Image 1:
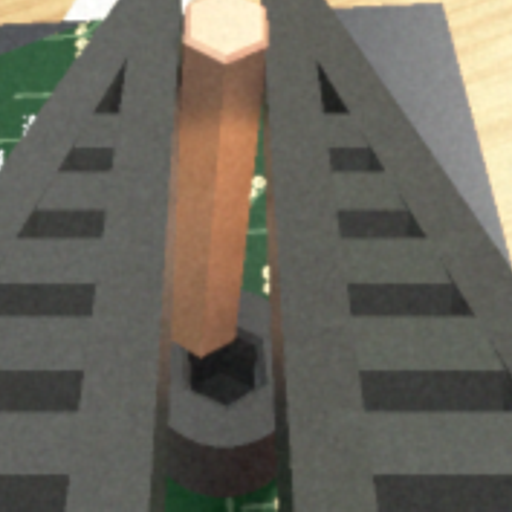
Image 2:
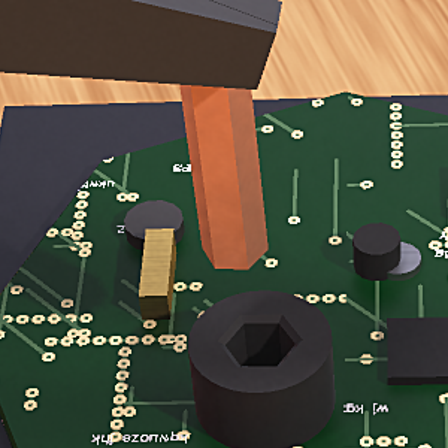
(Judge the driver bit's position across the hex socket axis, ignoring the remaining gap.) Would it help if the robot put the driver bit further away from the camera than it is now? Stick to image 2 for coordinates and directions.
No
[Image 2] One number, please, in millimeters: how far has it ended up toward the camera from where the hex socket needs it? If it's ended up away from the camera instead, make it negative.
-2.5 mm
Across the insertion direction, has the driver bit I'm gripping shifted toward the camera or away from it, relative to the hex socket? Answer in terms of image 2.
It has shifted away from the camera.
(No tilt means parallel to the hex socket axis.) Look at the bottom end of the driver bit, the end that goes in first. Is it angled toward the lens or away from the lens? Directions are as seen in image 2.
away
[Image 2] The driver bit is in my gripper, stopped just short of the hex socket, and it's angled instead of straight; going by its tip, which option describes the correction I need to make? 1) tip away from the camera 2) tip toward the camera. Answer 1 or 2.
2
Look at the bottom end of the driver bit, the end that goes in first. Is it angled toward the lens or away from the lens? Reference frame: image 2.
away
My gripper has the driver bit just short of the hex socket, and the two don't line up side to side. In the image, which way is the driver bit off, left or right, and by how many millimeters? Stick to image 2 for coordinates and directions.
Left, 1.6 mm
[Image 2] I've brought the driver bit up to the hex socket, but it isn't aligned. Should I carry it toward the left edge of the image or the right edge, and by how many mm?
The right edge, 1.6 mm
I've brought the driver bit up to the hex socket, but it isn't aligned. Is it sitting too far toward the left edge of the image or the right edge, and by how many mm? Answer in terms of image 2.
The left edge, 1.6 mm
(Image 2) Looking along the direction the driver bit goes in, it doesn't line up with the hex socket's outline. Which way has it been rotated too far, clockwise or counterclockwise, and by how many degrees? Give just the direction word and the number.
clockwise 4.5
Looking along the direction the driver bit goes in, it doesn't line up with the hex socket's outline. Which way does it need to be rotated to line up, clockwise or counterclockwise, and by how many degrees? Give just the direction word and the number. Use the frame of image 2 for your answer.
counterclockwise 4.5
